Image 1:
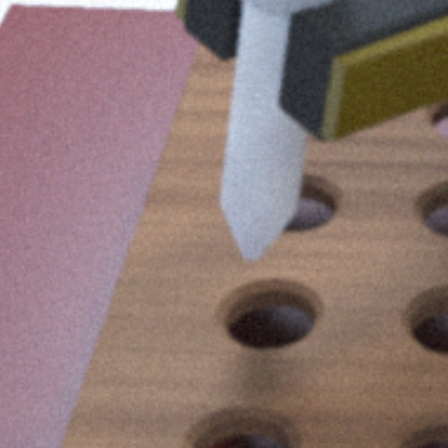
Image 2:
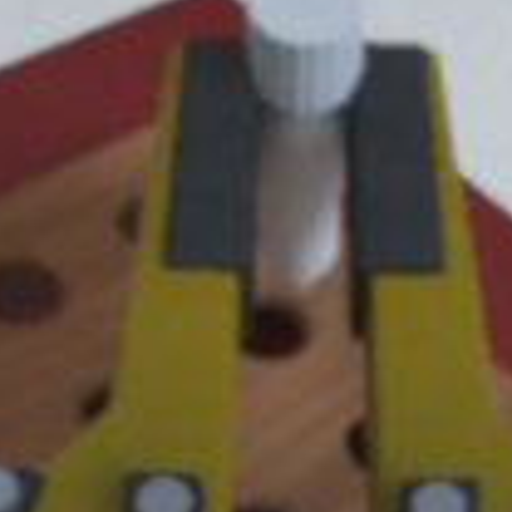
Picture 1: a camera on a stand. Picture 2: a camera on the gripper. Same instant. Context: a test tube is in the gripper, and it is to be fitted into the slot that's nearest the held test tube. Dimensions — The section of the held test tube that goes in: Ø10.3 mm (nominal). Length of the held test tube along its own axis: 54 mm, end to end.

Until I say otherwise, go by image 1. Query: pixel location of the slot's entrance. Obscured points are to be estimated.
(270, 313)
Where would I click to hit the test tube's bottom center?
(251, 254)
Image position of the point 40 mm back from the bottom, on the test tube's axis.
(284, 13)
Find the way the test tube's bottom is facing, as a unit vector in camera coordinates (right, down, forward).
[-0.21, 0.81, 0.55]
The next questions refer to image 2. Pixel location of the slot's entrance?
(267, 321)
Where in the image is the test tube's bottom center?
(297, 285)
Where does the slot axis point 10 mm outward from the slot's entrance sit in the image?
(277, 279)
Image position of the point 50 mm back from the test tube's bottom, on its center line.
(306, 30)
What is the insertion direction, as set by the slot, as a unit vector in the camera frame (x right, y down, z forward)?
[-0.14, 0.79, 0.60]
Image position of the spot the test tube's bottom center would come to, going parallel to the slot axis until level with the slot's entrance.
(288, 322)
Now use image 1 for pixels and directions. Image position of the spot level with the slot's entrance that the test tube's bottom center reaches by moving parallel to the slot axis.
(255, 303)
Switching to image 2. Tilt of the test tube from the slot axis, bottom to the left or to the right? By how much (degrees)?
right, 6.8°
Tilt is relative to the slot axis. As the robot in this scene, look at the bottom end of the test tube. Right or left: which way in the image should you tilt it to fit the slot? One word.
left
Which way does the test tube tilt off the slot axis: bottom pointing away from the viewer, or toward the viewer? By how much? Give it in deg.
away, 6.5°
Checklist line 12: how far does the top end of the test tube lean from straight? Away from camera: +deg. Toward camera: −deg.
-6.5°
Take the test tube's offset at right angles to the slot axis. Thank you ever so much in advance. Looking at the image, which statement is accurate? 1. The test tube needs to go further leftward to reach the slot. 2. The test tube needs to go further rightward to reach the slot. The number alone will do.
1
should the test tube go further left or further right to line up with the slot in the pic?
further left
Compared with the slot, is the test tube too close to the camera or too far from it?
Too far
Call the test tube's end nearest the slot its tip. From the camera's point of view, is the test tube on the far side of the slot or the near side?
The far side
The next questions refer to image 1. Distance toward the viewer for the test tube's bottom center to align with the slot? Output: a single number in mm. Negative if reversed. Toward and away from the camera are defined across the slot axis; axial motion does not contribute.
+2.4
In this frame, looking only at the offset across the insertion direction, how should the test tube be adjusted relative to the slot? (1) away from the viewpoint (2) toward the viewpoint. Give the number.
2
